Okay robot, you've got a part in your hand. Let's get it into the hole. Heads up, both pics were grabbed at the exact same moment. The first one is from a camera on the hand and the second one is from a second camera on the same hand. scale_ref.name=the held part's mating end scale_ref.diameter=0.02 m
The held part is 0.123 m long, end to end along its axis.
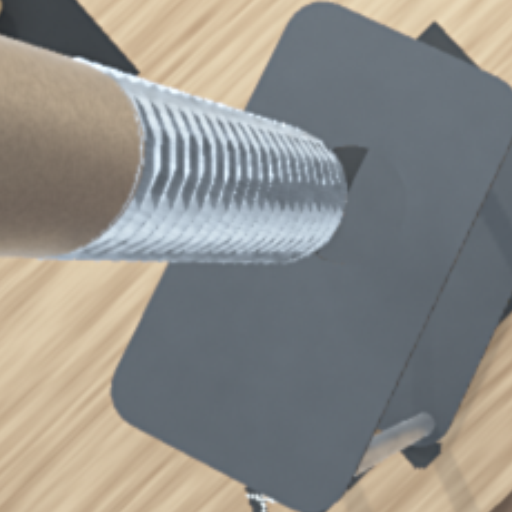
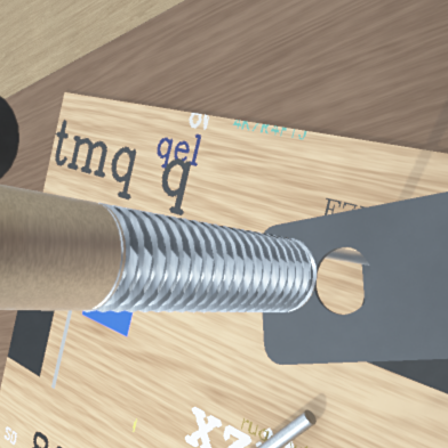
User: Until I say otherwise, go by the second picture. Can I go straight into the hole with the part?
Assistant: Yes. It's lined up and straight, so push it straight in.
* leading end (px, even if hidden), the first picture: (285, 195)
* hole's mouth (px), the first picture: (348, 204)
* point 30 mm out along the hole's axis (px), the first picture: (283, 194)
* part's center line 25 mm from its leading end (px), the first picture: (211, 183)
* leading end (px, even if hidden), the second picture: (287, 275)
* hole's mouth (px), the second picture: (342, 280)
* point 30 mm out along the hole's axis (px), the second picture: (284, 274)
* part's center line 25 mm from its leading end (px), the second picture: (223, 269)
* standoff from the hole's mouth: 28.9 mm
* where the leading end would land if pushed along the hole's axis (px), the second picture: (342, 281)
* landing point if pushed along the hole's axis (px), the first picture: (347, 205)
